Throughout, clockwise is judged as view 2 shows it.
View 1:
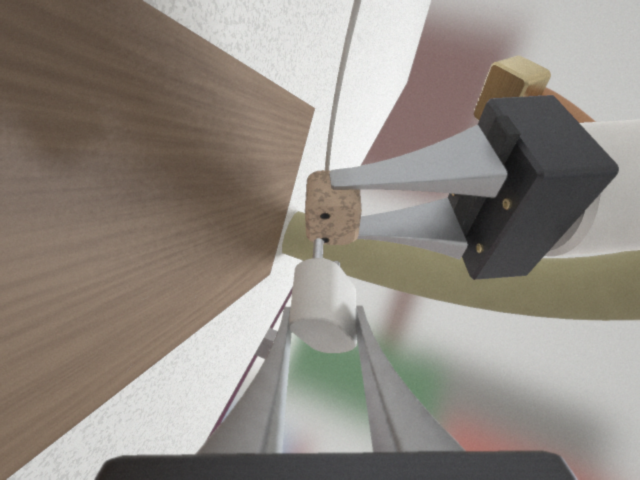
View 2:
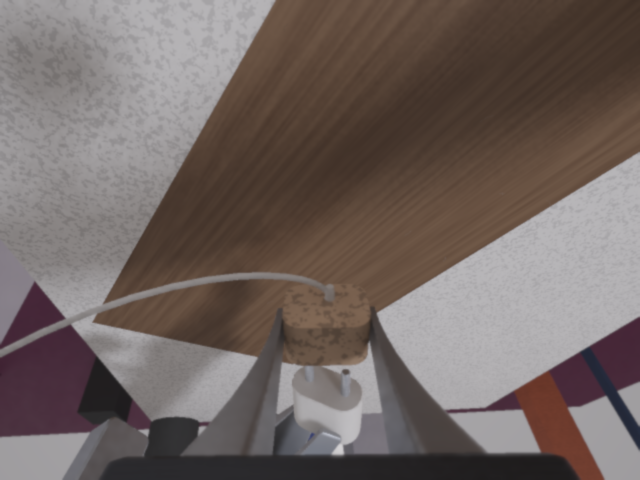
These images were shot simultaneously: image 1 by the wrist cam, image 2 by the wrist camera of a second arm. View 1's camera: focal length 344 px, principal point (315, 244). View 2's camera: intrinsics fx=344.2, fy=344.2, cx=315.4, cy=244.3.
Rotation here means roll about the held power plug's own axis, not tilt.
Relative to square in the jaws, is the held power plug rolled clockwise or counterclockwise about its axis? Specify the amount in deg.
Clockwise, 25.7°
